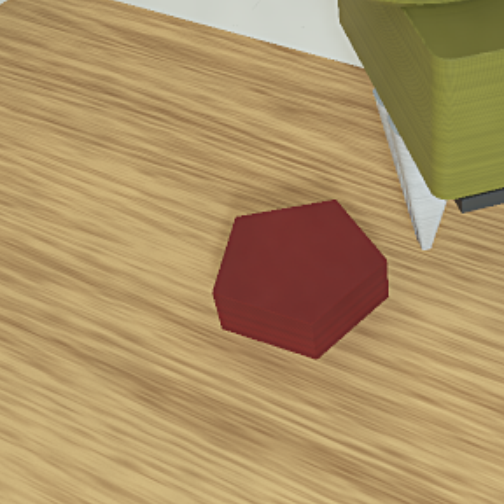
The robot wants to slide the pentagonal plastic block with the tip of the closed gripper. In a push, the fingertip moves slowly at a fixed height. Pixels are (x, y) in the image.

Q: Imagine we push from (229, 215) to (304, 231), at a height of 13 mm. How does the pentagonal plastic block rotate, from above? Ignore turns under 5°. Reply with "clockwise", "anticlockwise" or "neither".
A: clockwise

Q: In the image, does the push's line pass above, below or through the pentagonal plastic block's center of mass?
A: Above it

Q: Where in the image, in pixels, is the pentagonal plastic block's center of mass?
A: (299, 274)

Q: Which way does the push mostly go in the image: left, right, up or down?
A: right
